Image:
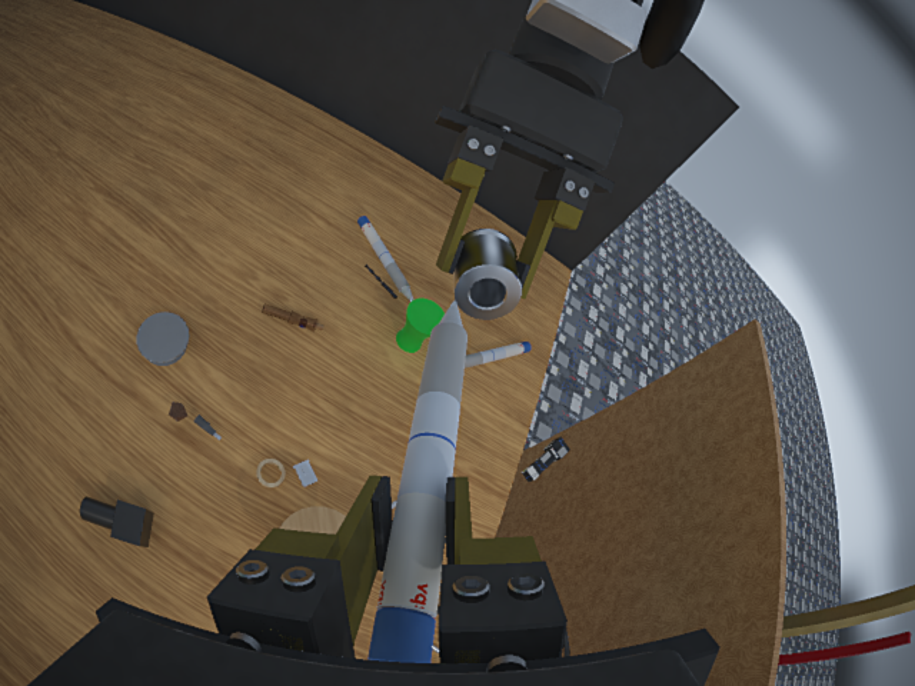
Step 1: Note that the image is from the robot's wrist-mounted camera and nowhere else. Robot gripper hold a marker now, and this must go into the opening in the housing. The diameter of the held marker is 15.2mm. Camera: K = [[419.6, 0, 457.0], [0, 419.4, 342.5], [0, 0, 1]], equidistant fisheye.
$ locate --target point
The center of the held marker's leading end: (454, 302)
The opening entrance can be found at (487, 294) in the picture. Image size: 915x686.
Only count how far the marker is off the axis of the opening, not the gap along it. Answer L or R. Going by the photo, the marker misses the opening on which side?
L
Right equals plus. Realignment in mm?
15 mm
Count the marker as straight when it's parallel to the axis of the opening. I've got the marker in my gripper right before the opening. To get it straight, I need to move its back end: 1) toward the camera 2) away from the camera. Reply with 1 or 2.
2
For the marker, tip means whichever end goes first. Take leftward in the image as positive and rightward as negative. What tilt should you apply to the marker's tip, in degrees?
5°
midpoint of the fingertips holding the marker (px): (419, 511)
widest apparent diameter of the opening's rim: 36 px
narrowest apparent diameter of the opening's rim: 29 px
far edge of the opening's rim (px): (488, 308)
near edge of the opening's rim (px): (487, 279)
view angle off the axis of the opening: 36°
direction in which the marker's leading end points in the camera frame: [0.09, -0.65, 0.76]
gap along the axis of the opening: 4 mm
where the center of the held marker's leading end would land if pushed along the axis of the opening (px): (454, 297)
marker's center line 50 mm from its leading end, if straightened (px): (454, 384)
